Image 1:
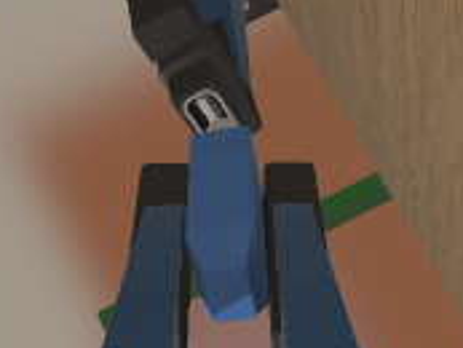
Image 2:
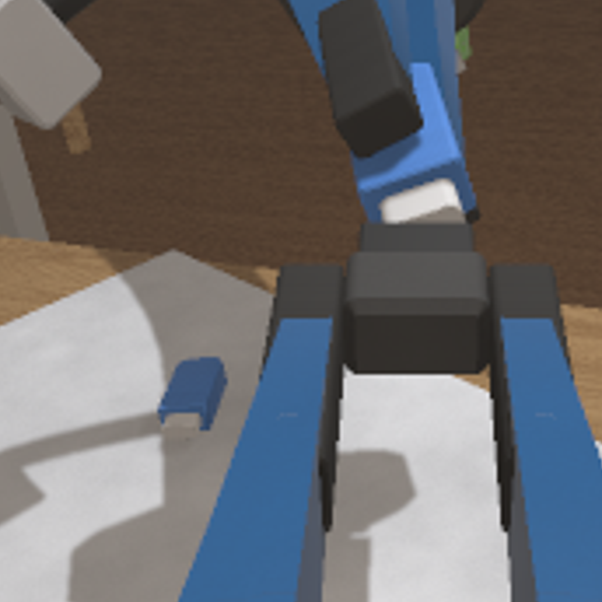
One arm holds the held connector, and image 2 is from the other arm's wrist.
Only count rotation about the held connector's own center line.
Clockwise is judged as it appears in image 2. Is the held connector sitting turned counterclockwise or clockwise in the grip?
clockwise

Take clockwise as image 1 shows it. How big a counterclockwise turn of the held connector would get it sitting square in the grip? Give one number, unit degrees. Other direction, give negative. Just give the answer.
-10
